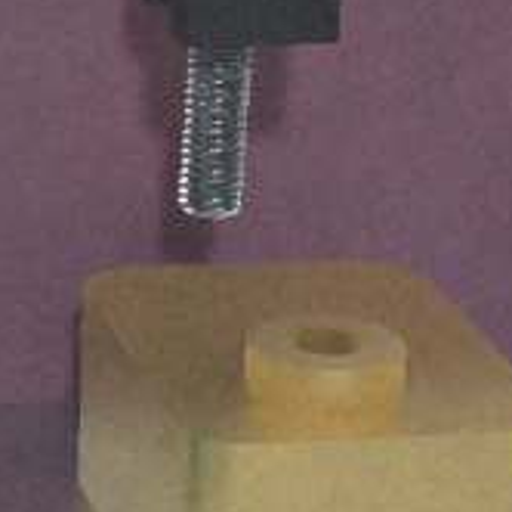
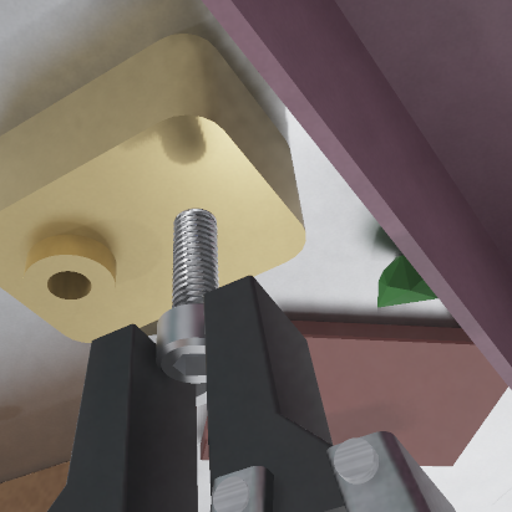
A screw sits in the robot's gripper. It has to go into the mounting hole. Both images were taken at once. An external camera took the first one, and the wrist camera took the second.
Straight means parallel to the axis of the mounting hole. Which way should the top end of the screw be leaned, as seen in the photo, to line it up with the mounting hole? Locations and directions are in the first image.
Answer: Left
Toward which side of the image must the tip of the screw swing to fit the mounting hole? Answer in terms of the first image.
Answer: Right
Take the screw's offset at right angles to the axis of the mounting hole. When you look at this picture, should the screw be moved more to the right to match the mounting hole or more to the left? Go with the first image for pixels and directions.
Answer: right
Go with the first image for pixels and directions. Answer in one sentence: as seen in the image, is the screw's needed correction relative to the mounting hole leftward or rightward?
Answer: Its needed correction is rightward.
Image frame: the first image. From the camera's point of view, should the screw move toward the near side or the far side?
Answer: Toward the near side.
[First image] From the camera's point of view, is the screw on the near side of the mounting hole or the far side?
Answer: The far side.
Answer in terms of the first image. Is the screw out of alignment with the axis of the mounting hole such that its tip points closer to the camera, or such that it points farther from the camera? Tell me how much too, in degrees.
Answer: farther, 2°
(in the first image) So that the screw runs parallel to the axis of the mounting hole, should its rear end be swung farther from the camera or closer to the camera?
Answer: farther
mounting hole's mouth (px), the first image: [326, 341]
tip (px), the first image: [209, 208]
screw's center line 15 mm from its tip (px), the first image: [218, 92]
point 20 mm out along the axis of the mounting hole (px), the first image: [336, 176]
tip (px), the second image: [195, 221]
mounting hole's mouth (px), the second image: [69, 285]
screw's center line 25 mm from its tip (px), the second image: [195, 338]
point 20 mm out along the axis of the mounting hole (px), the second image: [60, 367]
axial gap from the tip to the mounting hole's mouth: 5.7 mm
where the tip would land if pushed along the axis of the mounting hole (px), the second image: [194, 200]
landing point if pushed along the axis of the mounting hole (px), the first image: [207, 251]
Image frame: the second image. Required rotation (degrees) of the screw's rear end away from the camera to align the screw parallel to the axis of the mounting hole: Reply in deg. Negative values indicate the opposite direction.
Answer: -2
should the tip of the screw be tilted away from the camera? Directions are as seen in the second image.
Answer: yes
